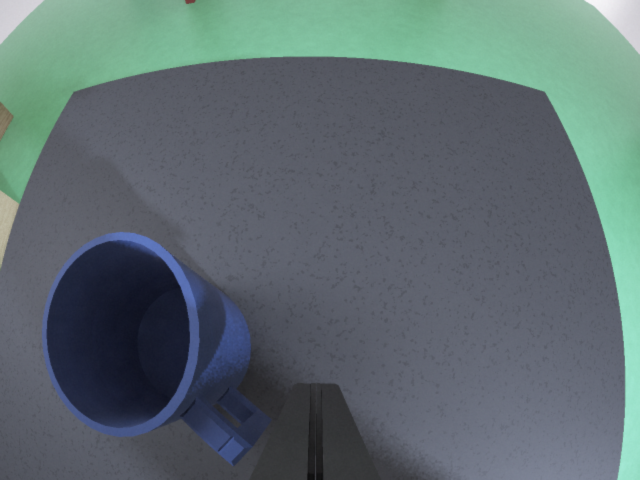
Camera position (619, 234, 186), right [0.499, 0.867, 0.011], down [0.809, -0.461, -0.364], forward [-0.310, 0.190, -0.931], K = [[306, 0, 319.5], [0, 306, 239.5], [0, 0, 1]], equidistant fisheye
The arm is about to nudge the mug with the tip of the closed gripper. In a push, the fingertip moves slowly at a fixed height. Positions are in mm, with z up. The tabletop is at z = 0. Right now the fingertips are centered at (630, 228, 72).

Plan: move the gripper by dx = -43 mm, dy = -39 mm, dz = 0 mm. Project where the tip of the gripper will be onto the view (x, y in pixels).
(176, 331)

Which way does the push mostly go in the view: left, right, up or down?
left

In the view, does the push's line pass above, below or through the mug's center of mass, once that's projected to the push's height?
Above it

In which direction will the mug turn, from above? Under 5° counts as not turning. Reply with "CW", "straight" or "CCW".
CCW

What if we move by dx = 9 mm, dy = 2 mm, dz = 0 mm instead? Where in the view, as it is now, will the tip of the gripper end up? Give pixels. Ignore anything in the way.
(333, 406)

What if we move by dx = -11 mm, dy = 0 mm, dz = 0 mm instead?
(300, 361)

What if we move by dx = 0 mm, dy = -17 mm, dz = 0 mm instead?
(275, 409)

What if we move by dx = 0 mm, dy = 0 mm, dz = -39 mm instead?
(316, 378)

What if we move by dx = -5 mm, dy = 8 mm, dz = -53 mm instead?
(324, 361)

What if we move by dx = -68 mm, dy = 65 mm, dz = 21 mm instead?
(373, 137)

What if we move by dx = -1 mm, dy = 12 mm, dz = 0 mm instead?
(343, 368)
